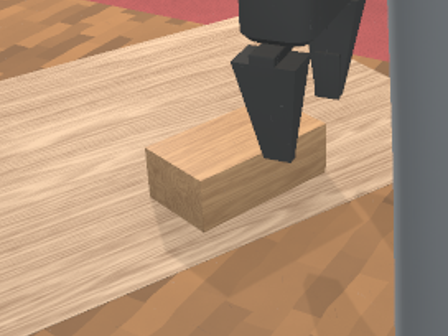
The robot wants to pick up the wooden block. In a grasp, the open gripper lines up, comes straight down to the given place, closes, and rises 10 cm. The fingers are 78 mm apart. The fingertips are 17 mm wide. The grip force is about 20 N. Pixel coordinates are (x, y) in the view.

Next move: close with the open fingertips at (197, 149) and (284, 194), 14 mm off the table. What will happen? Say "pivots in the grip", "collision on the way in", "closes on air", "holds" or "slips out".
holds
